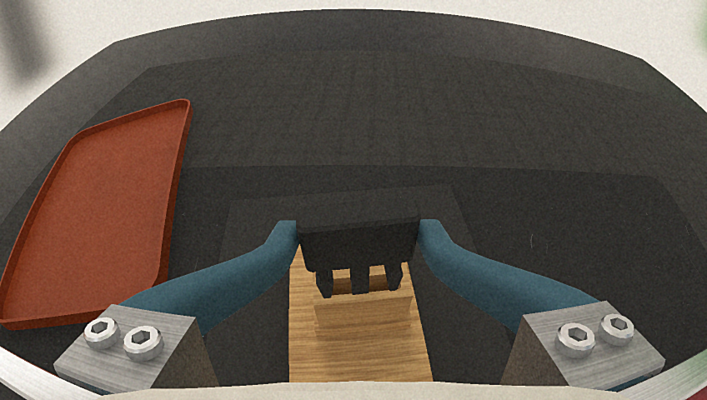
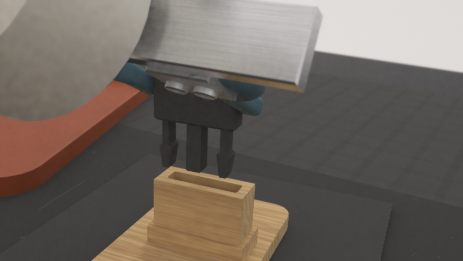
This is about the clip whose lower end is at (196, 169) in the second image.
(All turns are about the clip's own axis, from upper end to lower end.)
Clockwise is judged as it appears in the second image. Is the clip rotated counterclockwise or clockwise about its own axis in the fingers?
Counterclockwise

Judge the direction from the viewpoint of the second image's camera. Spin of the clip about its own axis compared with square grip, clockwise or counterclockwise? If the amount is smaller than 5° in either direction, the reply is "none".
Counterclockwise

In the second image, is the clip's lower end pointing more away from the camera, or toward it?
Away

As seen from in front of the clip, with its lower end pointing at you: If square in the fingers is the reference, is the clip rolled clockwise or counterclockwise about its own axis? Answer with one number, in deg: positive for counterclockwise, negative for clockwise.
-7

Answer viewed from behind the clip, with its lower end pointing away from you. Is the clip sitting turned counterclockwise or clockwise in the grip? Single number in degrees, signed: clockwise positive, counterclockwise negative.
-7

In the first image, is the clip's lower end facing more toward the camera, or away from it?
Away
